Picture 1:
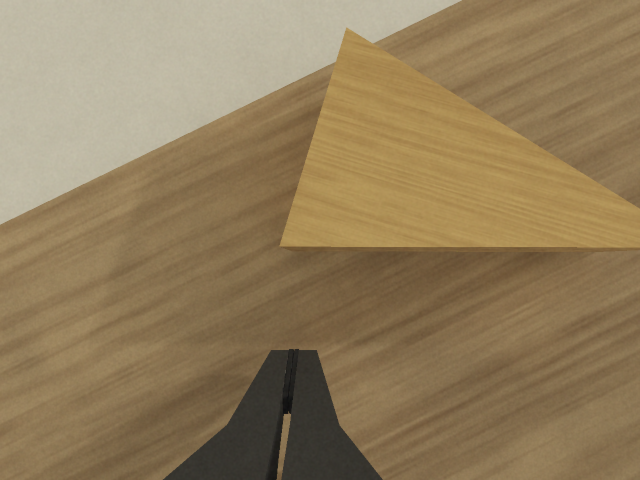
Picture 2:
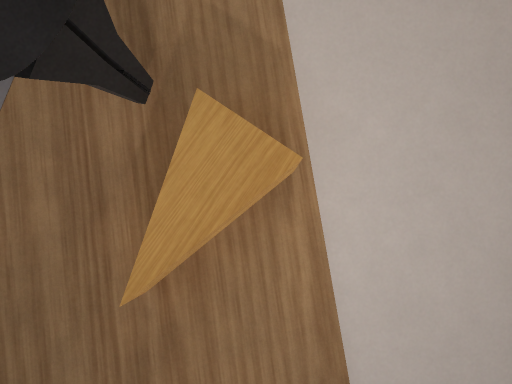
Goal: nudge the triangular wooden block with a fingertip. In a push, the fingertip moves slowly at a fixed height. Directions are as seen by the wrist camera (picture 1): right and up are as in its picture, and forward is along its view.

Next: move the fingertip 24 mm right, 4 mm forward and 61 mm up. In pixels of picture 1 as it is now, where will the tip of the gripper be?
[368, 167]

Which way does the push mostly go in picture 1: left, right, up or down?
up

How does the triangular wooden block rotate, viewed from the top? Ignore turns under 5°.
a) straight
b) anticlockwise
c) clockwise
c
